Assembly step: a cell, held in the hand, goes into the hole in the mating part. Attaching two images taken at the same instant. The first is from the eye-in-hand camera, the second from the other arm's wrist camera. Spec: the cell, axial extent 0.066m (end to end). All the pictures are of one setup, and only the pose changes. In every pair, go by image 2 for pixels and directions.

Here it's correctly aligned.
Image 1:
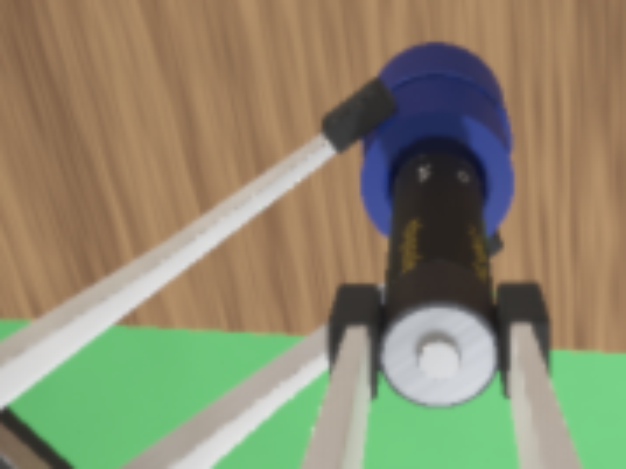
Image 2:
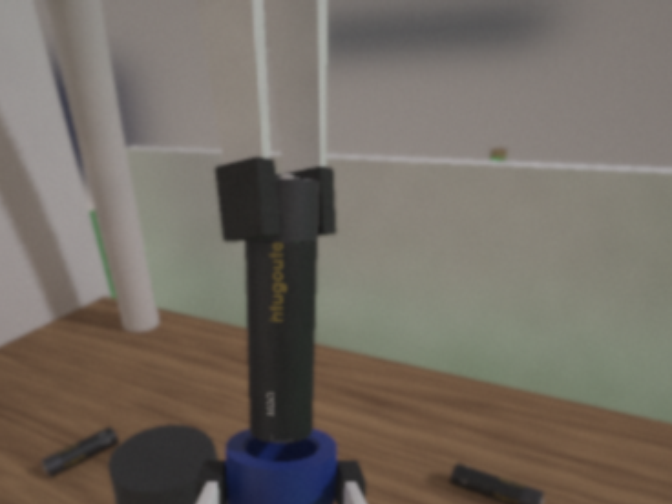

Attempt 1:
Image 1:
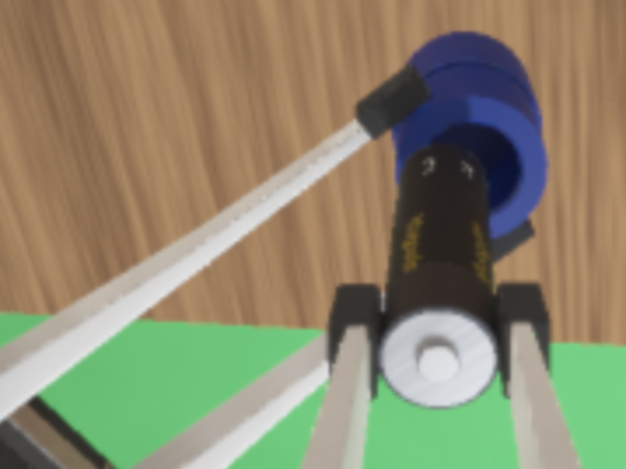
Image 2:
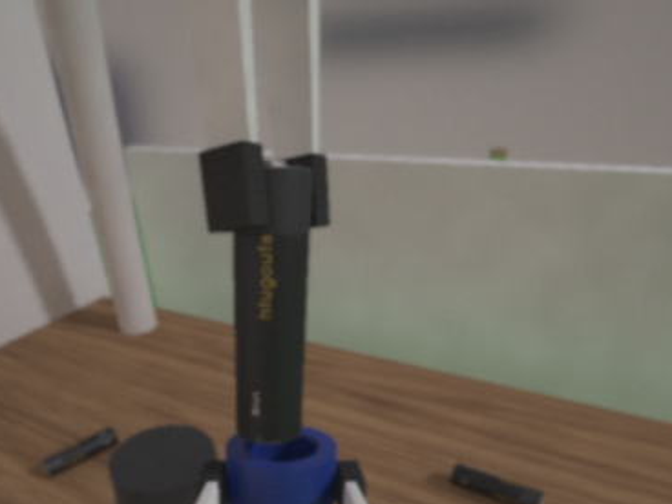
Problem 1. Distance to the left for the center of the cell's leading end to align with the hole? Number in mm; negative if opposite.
-3.5

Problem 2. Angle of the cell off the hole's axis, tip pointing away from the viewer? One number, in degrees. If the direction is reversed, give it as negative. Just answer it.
2

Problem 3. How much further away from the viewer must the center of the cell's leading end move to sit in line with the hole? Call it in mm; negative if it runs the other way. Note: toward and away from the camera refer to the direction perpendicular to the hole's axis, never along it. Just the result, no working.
5.1

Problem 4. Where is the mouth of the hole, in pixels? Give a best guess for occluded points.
(281,444)

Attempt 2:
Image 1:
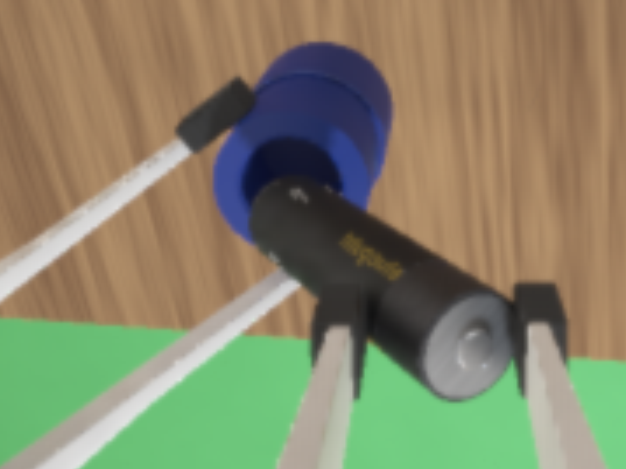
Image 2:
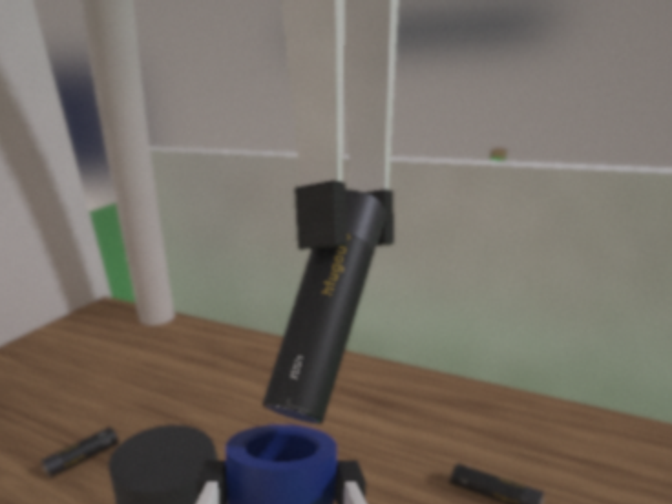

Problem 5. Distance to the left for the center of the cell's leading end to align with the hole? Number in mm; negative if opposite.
3.1

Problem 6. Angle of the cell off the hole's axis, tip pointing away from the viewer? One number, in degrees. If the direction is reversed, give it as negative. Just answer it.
-29

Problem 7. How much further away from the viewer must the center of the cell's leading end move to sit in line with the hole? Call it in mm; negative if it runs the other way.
0.6

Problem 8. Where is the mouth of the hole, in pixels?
(281,444)

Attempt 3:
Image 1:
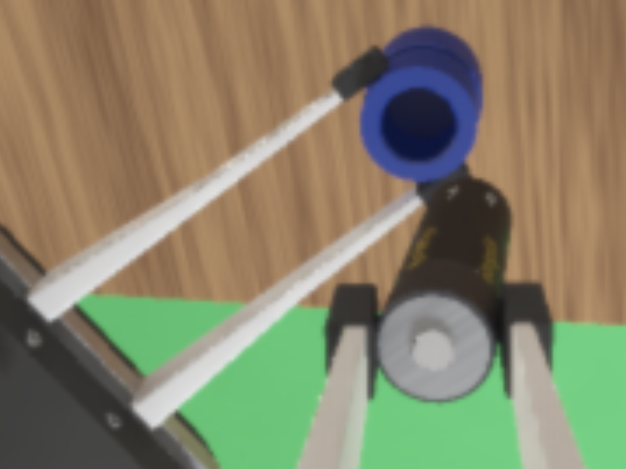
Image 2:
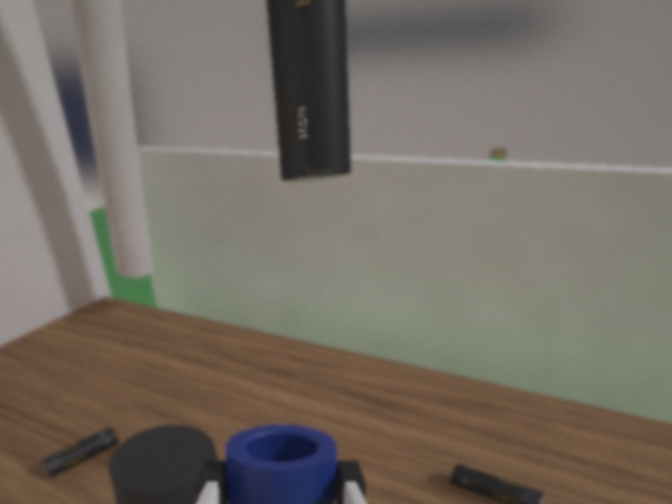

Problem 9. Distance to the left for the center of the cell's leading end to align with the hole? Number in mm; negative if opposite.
8.7

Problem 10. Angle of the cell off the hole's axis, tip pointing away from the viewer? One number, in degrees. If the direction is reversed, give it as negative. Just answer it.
1

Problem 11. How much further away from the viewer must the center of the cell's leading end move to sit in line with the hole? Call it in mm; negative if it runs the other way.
-11.8

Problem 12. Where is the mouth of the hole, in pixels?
(281,444)
